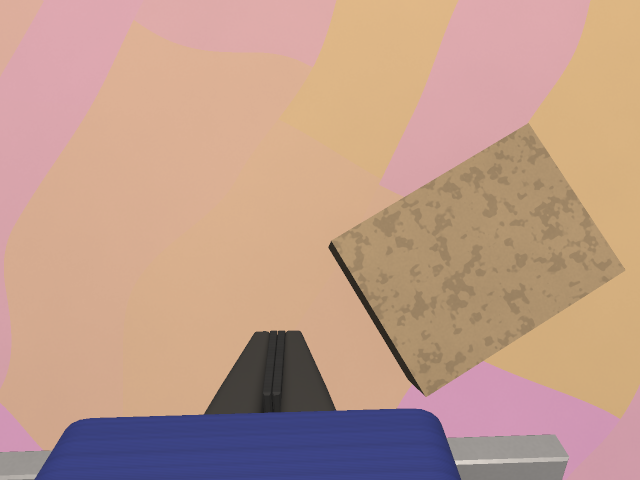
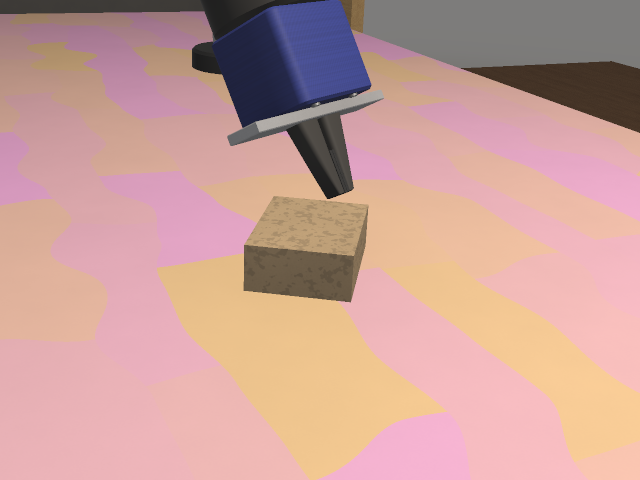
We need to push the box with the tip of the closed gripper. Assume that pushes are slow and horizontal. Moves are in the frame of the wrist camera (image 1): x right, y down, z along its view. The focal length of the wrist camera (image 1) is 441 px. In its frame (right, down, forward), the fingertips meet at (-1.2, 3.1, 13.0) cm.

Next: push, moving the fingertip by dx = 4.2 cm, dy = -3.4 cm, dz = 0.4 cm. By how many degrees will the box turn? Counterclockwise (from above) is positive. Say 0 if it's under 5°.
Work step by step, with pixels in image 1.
The push goes from (278, 345) to (418, 229).
In image 1, it goes mostly right.
The center of mass is at (464, 257). Projected to the push's height, it's at (471, 256).
The push's line passes above the center of mass.
Pushing right, above the center of mass, turns it clockwise.
Answer: -21
